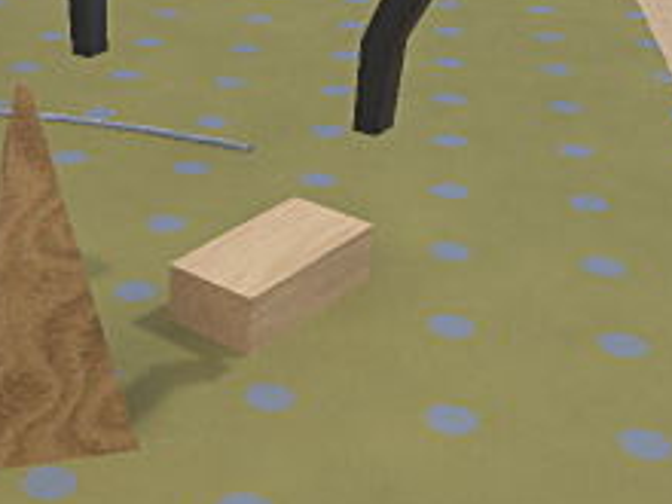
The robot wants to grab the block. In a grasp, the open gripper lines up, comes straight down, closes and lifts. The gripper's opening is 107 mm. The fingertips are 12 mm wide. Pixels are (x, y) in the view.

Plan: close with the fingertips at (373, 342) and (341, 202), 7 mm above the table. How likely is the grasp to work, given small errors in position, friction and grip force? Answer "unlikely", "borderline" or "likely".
unlikely
